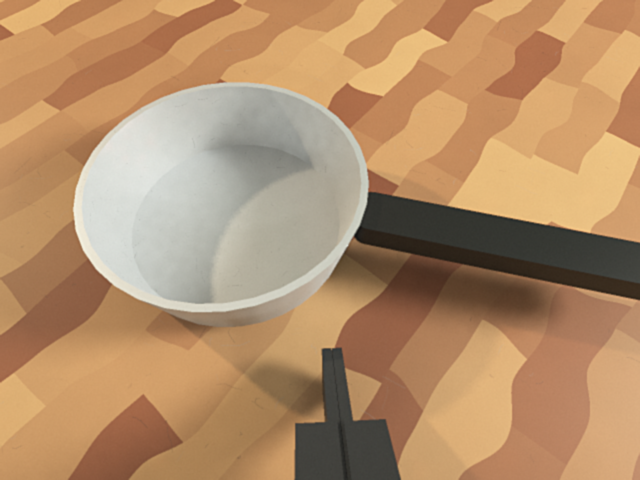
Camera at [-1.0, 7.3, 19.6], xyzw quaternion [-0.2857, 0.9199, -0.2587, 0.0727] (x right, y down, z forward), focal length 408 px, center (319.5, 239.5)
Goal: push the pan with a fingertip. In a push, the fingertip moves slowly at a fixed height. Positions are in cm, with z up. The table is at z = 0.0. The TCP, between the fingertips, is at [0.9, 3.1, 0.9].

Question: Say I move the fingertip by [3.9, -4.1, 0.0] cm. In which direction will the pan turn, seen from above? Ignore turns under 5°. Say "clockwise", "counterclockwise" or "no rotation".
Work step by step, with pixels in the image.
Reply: The push goes from [331, 368] to [313, 258].
In the image, it goes mostly up.
The center of mass is at [255, 212]. Projected to the push's height, it's at [256, 219].
The push's line passes right of the center of mass.
Pushing up, right of the center of mass, turns it counterclockwise.
Answer: counterclockwise
